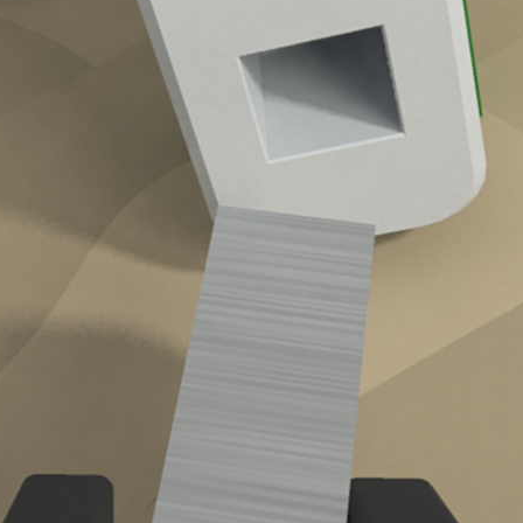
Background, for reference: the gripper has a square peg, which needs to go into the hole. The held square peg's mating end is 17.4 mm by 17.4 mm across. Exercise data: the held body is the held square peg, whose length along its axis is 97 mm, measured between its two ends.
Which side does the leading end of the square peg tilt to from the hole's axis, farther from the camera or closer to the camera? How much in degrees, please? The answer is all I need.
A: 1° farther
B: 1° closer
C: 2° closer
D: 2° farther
C
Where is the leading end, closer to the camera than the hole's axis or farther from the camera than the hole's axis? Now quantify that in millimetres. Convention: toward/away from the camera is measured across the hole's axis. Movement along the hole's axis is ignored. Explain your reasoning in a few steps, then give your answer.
Leading end at (291, 266), hole at (322, 97)
Gap along the axis ≈ 26.4 mm
Pushed straight in, it lands at (275, 119)
Its miss has a component of 16.0 px farther from the camera
Scale that way ≈ 6.02 px/mm
Offset = 16.0 / 6.02 = 2.7 mm
So: farther, 2.7 mm
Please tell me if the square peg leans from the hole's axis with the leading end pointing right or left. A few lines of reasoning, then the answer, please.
Leading end at (291, 266)
30 mm back along its center line: (257, 489)
If it were straight, that would be at (314, 483)
The difference has a component of 57.6 px left
At about 10.04 px/mm, that's 57.6 / 10.04 = 5.7 mm
Its rear end leans asin(5.7 / 30) = 11° that way, so its leading end points right
So: right
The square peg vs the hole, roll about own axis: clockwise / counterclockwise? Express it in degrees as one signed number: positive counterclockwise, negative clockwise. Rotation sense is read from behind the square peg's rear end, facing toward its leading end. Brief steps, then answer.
Across its leading end, its midline runs from (216, 256) to (367, 276)
Matched to the hole, that would run from (218, 269) to (366, 263)
So it's rolled about 15° clockwise
So: -15
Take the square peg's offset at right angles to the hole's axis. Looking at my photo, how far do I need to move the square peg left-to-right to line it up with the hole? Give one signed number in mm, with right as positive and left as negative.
+6.3 mm
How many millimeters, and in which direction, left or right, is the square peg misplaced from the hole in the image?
6.3 mm, left
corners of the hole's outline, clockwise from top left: (238, 58), (381, 26), (403, 134), (268, 162)
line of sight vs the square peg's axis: 49°
